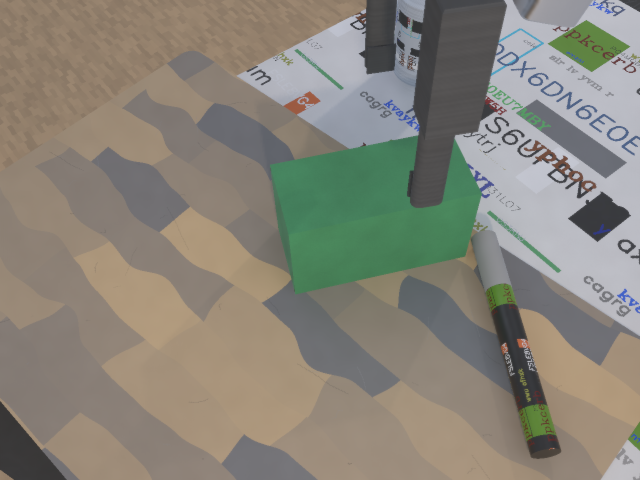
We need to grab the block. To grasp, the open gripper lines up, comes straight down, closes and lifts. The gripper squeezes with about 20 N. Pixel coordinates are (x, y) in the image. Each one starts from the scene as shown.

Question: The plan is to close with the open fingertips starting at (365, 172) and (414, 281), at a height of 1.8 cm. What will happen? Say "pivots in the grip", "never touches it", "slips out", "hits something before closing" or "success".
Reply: success

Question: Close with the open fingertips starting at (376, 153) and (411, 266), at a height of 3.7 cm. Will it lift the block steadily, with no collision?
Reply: Yes

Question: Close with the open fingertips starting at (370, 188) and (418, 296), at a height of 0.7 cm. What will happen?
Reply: It's held firmly, and lifts cleanly.

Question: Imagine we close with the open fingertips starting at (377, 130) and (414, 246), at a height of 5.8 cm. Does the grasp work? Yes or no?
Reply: Yes

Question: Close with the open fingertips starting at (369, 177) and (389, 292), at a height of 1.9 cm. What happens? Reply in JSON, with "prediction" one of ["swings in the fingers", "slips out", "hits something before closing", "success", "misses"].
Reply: {"prediction": "success"}

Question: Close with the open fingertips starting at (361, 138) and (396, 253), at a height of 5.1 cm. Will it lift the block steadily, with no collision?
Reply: Yes
